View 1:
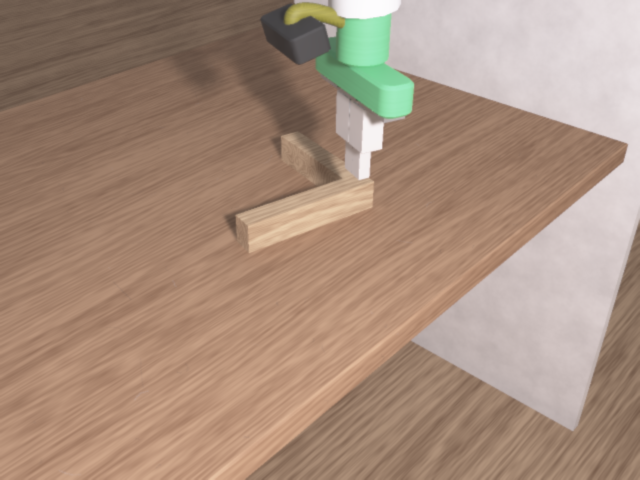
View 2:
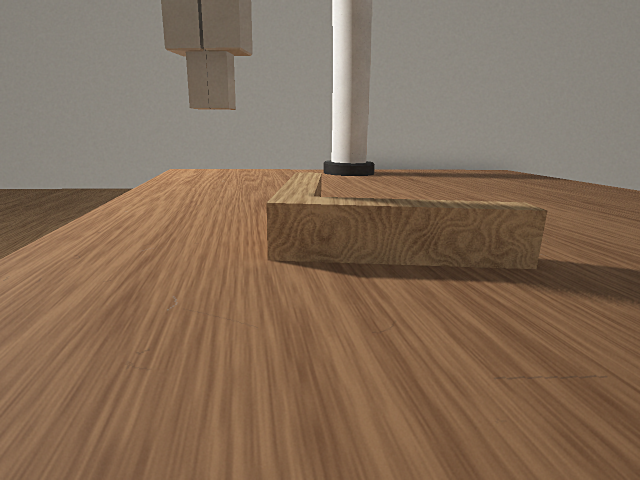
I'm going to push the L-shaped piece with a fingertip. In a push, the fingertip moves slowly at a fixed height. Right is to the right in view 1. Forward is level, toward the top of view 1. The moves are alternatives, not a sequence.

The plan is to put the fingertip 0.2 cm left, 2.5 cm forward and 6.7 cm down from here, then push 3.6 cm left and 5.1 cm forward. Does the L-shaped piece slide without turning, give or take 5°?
Yes.

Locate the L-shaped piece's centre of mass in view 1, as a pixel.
(312, 190)

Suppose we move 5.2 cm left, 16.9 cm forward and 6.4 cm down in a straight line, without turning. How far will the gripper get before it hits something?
About 14.9 cm

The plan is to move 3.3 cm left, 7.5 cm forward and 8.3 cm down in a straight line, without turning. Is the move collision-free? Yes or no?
No
